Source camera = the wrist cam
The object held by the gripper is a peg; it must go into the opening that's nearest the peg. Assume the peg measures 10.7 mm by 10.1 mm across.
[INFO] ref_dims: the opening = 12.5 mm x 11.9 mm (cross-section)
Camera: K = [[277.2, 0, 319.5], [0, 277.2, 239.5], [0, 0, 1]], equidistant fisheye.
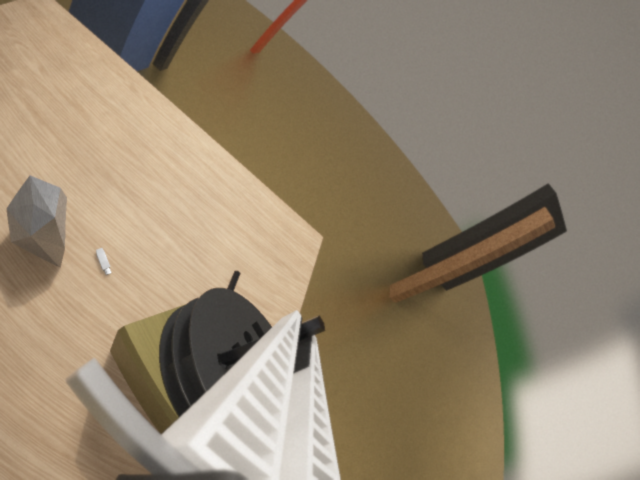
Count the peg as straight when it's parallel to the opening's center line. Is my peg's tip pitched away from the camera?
Yes.

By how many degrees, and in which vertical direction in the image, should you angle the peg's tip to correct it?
4.4° down
